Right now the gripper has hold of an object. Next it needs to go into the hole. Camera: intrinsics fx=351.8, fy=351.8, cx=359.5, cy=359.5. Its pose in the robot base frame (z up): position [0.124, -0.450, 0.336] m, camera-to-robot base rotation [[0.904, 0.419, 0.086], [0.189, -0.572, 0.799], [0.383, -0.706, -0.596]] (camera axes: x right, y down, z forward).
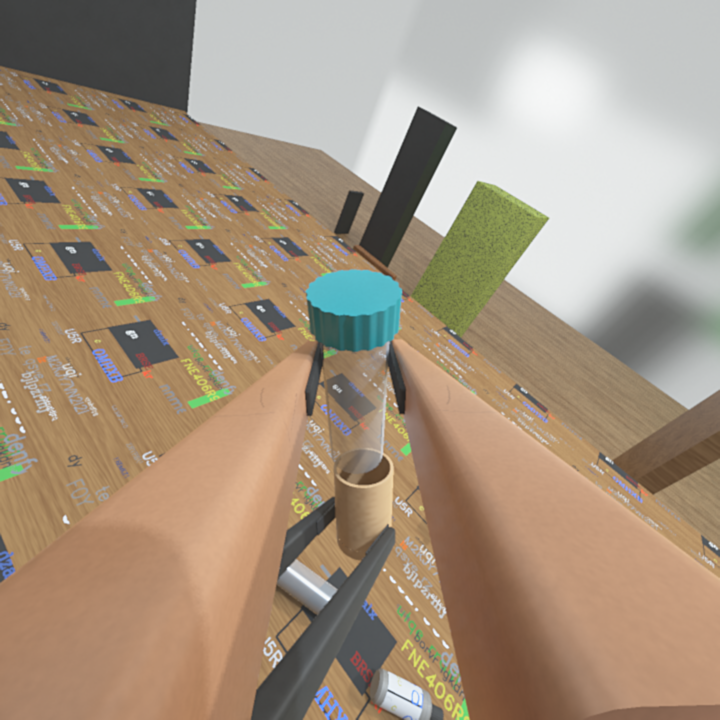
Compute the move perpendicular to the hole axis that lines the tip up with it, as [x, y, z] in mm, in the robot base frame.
[2.8, -2.5, 2.0]

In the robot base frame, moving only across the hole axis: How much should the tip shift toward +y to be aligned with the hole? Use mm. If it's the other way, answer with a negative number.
-2.5

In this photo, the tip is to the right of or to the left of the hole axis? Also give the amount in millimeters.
2.8 mm left

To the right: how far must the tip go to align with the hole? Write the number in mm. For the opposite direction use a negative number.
2.8

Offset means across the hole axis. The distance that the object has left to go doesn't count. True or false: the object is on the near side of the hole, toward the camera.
False

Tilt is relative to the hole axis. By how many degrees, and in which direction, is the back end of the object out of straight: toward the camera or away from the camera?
17°, toward the camera

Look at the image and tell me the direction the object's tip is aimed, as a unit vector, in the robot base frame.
[0.38, 0.07, -0.92]

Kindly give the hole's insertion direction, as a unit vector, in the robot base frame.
[0.42, -0.22, -0.88]

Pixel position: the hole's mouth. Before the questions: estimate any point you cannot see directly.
[363, 466]

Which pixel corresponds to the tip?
[356, 452]

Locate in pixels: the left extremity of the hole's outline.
[336, 466]

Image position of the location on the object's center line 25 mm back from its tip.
[356, 413]

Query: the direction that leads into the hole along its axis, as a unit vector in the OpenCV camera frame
[0.01, 0.92, 0.39]

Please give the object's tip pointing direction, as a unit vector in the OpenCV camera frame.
[0.01, 0.77, 0.64]

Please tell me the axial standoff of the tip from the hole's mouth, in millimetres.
5.0

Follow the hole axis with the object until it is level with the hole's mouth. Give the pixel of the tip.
[356, 461]

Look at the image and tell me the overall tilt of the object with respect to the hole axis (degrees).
17
